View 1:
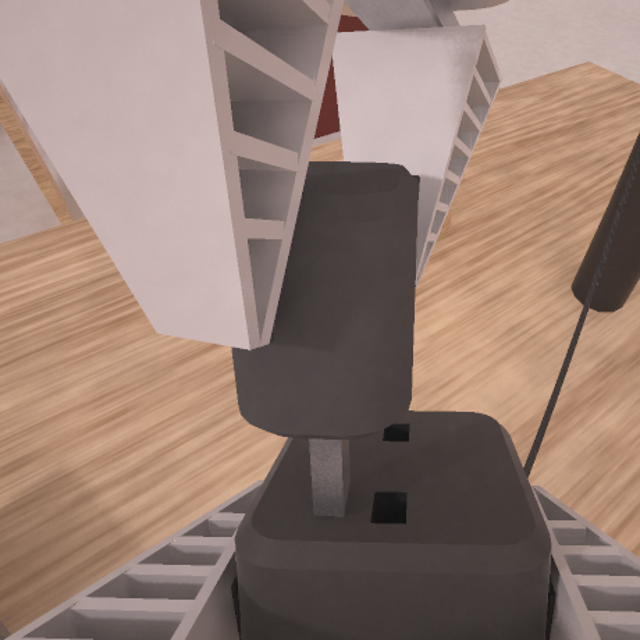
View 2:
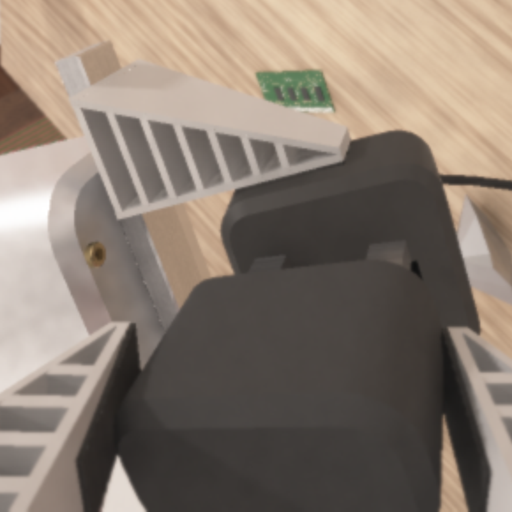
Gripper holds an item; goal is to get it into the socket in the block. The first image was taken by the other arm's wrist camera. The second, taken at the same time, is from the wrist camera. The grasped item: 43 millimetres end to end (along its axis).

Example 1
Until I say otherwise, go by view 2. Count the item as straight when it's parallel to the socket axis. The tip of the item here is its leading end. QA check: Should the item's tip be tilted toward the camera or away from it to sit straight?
The tip should be tilted 4° away from the camera.

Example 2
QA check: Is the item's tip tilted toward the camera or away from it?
The tip is tilted 4° toward the camera.

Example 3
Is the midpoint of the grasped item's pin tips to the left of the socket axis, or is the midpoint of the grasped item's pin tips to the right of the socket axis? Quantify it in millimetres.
left, 2.5 mm

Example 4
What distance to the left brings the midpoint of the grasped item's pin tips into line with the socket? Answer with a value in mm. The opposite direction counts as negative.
-2.5

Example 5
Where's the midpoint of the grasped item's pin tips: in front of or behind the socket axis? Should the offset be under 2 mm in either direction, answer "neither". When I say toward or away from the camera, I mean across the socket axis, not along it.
in front

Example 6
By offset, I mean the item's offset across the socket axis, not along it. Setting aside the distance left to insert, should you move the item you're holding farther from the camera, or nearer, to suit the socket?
Farther

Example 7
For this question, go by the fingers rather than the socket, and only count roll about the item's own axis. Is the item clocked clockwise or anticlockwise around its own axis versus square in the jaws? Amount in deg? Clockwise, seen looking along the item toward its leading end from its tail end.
anticlockwise, 17°

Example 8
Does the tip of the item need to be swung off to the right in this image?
No.
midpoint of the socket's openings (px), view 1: [393, 464]
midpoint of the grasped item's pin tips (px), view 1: [344, 449]
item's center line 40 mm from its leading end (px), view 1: [337, 199]
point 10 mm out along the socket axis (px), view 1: [393, 406]
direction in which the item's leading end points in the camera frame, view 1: [-0.02, 0.94, 0.35]
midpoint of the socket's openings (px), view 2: [343, 287]
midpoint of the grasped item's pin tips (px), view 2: [330, 257]
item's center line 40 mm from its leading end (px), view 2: [266, 458]
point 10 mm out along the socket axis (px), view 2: [342, 322]
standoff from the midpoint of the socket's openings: 2.5 mm
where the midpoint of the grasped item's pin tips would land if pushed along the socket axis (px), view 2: [331, 250]
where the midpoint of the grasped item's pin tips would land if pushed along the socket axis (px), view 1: [344, 463]
